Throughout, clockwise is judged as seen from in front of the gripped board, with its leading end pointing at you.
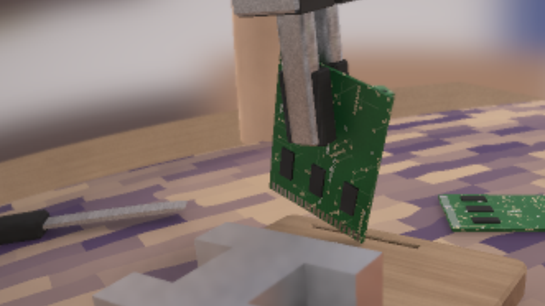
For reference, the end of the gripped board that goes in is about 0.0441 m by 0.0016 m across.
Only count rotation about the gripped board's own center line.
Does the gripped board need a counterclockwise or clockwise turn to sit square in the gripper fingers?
Clockwise
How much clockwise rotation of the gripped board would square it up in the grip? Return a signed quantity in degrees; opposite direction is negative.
5.7
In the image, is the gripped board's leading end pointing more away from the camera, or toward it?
Away
